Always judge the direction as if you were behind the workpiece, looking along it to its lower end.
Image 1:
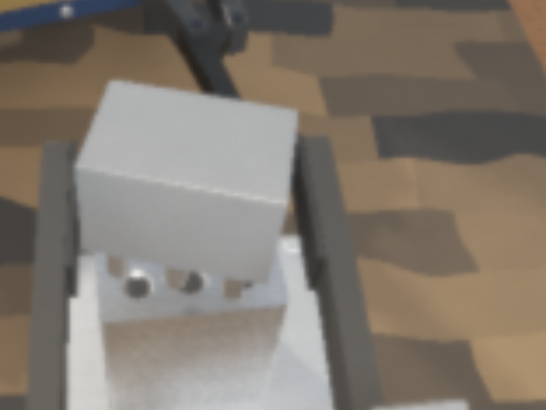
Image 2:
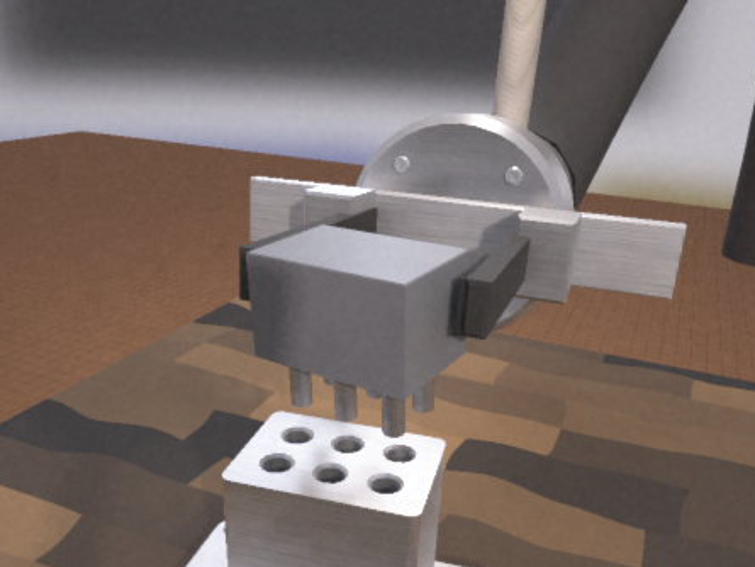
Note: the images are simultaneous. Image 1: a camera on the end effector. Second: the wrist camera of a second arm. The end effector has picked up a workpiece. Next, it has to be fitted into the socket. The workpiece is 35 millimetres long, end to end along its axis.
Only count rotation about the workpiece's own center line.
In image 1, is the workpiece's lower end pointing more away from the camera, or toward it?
away
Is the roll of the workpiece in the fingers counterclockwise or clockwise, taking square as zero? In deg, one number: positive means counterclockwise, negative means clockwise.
-14
